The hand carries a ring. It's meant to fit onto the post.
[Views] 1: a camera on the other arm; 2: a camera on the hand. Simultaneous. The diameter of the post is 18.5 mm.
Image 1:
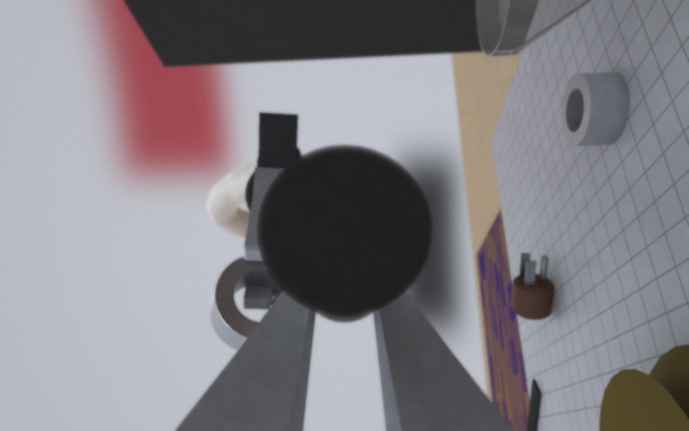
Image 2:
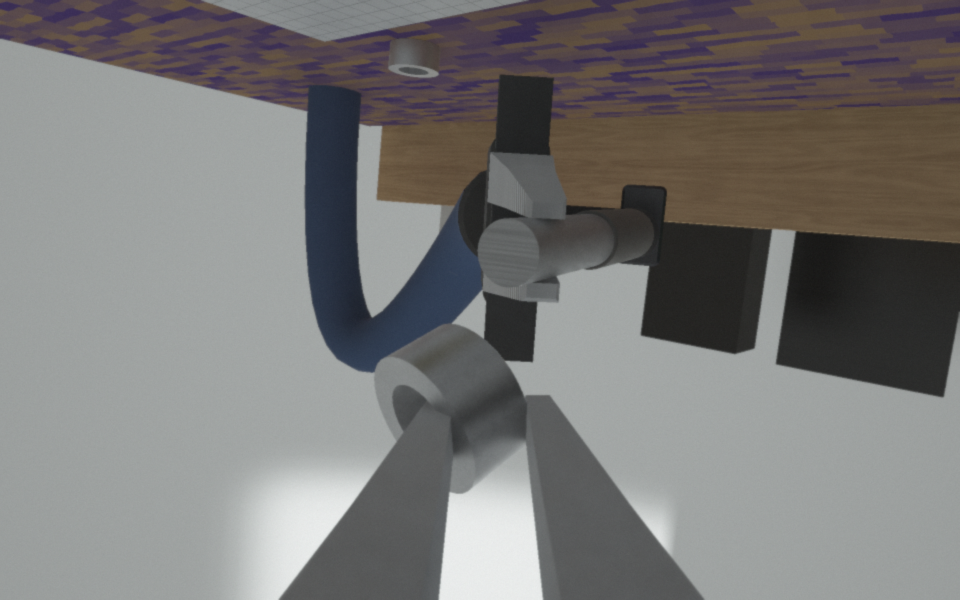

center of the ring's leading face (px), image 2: (476, 389)
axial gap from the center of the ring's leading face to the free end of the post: 16.1 mm
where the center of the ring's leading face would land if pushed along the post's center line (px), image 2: (505, 374)
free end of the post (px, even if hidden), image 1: (344, 296)
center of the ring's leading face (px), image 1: (262, 295)
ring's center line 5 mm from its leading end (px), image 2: (462, 398)
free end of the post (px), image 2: (507, 253)
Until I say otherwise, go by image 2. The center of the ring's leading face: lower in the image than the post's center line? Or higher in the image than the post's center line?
lower
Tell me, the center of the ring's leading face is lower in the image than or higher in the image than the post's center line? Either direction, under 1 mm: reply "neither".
lower
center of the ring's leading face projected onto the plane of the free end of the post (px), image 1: (254, 291)
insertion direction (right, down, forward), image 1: [0.00, -0.24, -0.97]
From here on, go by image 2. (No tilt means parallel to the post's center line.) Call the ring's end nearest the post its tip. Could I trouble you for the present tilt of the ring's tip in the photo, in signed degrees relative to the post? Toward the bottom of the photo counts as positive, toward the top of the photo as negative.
-10°
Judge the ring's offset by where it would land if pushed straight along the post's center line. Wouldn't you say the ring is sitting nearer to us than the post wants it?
No
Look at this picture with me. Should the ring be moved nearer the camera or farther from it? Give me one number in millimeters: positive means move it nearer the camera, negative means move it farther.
+12.6 mm
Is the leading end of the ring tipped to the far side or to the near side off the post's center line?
near side
